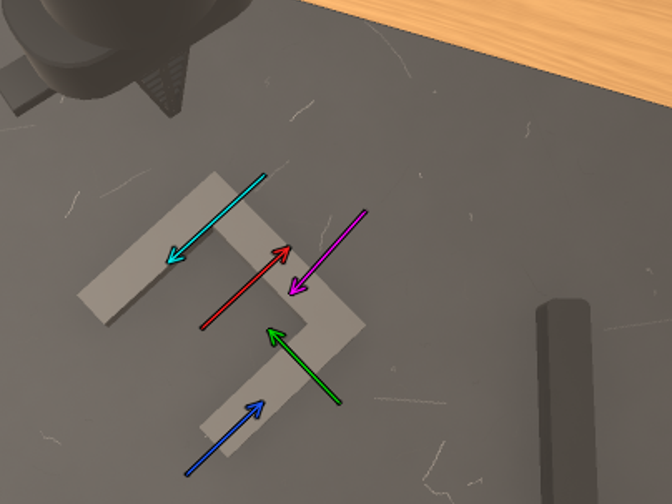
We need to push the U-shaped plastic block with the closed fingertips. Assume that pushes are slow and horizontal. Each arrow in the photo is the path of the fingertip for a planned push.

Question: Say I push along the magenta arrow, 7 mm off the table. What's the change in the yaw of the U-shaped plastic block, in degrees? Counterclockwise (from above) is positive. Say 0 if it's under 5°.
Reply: -10
